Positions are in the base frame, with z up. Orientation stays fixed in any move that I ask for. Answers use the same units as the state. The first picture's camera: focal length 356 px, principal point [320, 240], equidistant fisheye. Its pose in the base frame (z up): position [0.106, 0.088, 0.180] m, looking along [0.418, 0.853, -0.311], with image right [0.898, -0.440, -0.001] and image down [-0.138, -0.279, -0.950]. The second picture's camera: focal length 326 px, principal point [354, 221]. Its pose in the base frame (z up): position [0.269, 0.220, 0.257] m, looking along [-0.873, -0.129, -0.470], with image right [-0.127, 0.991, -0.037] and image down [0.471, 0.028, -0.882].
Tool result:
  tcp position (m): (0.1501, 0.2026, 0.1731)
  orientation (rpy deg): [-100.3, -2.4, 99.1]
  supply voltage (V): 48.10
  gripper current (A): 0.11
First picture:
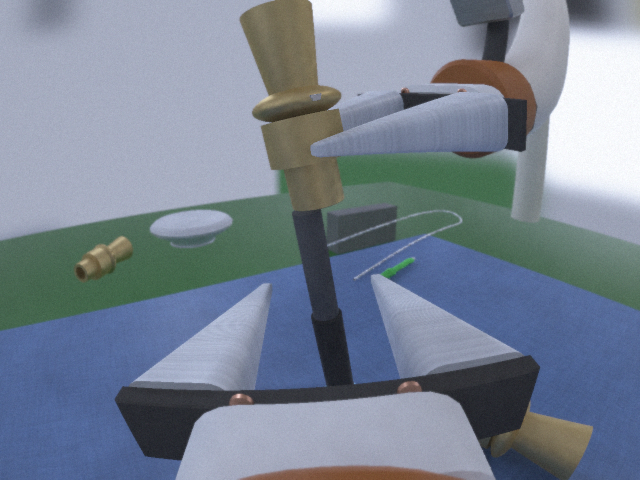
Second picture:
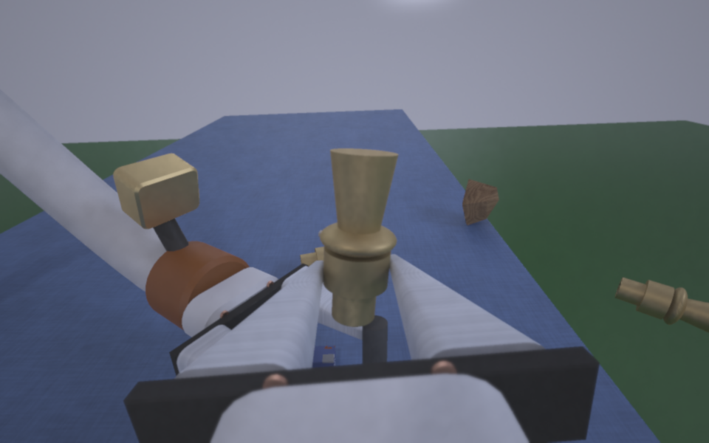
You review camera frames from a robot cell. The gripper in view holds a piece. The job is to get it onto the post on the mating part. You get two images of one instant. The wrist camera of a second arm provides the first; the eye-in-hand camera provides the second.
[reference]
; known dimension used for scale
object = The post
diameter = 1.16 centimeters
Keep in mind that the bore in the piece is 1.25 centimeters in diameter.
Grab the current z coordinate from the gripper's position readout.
0.1731 m

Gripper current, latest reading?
0.11 A
